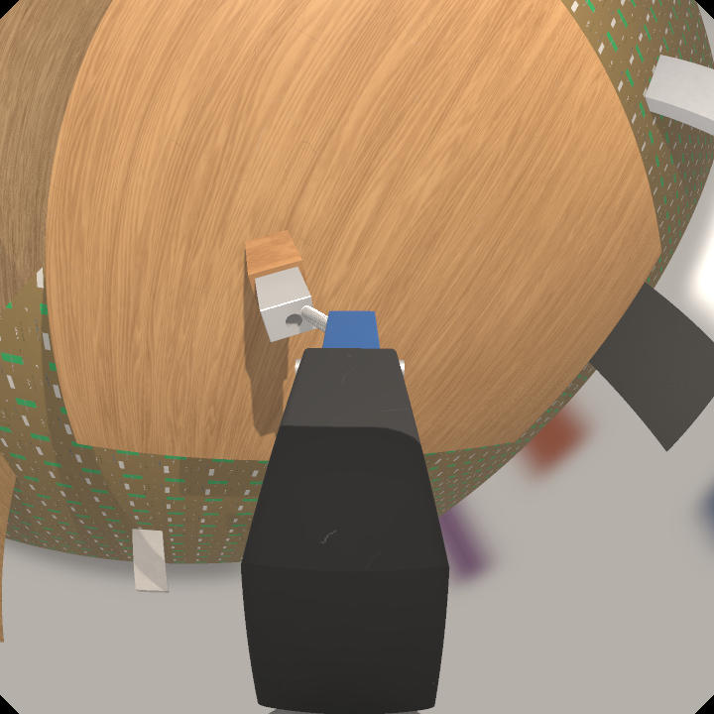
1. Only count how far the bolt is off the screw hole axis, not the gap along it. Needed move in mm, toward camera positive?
-4.1 mm

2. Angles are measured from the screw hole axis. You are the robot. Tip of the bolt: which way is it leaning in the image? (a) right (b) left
b

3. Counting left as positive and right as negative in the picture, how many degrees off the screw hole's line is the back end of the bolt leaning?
-18°

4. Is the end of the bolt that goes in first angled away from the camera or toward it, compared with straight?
away

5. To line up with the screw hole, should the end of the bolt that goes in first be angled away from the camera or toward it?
toward

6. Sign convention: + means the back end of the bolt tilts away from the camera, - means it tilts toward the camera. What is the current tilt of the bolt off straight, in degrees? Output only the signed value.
-7

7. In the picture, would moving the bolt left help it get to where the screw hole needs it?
Yes

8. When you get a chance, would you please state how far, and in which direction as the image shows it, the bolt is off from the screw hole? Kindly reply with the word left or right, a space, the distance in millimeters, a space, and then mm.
right 8.2 mm

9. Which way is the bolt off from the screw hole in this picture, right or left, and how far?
Right, 8.2 mm
